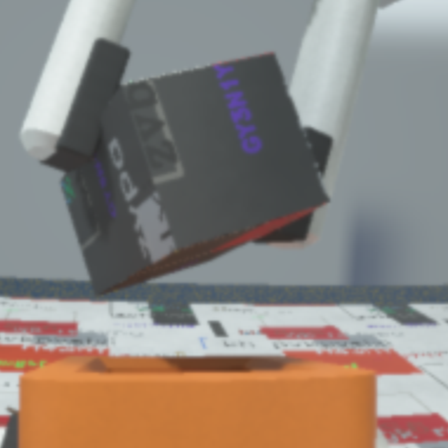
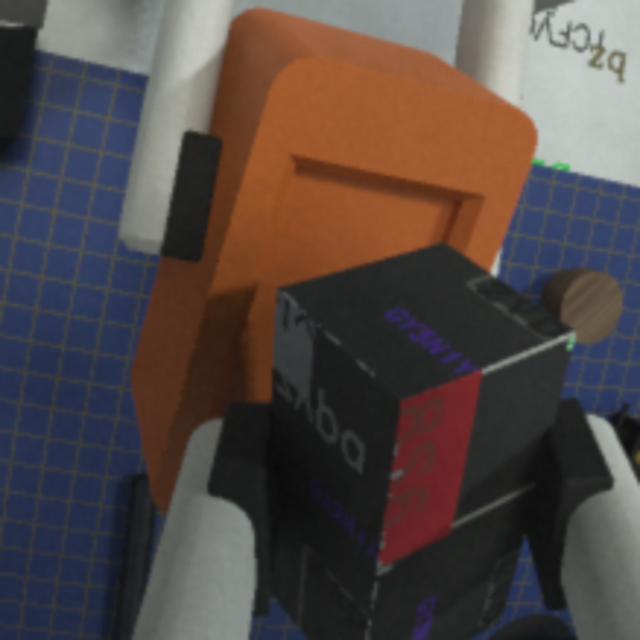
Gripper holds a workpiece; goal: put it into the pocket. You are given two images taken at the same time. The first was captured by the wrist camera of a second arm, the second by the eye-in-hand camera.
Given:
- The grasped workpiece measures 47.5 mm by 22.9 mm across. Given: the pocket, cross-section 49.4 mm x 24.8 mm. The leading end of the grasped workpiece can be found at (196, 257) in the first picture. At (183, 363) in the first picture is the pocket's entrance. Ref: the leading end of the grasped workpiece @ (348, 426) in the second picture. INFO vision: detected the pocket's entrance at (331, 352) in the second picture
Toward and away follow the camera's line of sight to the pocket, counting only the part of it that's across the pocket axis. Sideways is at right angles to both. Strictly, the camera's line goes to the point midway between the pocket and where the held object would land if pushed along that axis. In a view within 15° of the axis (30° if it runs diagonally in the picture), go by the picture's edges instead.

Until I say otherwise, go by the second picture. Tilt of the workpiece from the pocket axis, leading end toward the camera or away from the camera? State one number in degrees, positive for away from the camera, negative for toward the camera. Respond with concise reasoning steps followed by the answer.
If it were straight, the workpiece would be seen about 40° from end-on
It's seen about 53° from end-on
Its tail end leans 53 - 40 = 13° away from the camera, so its leading end points toward the camera
Final answer: -13
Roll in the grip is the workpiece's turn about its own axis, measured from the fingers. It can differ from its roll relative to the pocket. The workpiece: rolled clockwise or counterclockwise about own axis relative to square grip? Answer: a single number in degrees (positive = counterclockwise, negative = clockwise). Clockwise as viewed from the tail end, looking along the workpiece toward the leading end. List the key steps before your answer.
Across its leading end, its midline runs from (268, 455) to (420, 399)
Square in the fingers, that would run from (268, 461) to (421, 393)
So it's rolled about 5° clockwise
Final answer: -5
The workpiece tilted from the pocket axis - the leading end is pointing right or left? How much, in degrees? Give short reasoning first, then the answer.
Leading end at (348, 426)
20 mm back along its center line: (449, 524)
If it were straight, that would be at (402, 529)
The difference has a component of 43.4 px right
At about 9.17 px/mm, that's 43.4 / 9.17 = 4.7 mm
Its tail end leans asin(4.7 / 20) = 14° that way, so its leading end points left
Final answer: left, 14°
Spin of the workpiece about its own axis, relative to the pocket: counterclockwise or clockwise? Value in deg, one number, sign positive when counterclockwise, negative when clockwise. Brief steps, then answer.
Across its leading end, its midline runs from (268, 455) to (420, 399)
Matched to the pocket, that would run from (272, 434) to (415, 418)
So it's rolled about 16° counterclockwise
Final answer: 16
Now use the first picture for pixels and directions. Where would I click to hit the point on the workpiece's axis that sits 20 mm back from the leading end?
(155, 137)
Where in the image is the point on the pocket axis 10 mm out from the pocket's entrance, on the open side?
(183, 297)
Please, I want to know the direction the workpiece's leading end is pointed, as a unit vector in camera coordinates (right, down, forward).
[0.31, 0.93, -0.19]
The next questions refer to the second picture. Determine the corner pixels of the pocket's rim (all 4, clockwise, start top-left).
(299, 171), (468, 206), (357, 496), (201, 483)
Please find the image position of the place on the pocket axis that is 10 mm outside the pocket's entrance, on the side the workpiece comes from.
(352, 391)
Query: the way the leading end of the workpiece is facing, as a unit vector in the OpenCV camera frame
[-0.56, -0.32, 0.76]
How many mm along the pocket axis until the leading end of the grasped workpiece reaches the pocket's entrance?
16.2 mm
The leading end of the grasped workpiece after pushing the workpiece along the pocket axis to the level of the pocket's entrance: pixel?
(313, 360)
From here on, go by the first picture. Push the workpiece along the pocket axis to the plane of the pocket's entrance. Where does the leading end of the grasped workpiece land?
(196, 362)
